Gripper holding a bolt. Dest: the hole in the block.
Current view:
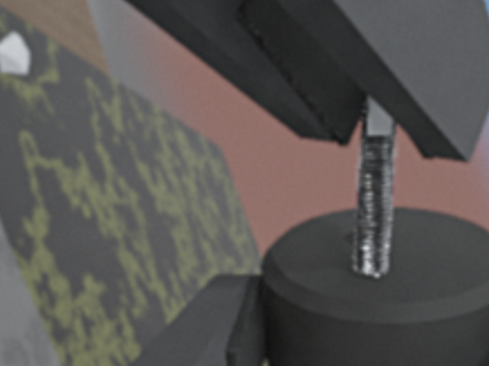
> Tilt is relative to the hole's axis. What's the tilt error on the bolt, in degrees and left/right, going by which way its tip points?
3° left
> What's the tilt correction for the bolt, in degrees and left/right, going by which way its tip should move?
3° right
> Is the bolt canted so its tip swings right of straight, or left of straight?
Left
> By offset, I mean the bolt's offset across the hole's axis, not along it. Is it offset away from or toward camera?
Toward
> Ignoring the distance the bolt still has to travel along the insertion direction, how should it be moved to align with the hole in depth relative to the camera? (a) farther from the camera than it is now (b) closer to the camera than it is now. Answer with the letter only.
a
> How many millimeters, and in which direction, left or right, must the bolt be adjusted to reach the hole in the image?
1.2 mm, left
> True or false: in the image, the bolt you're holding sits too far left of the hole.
False
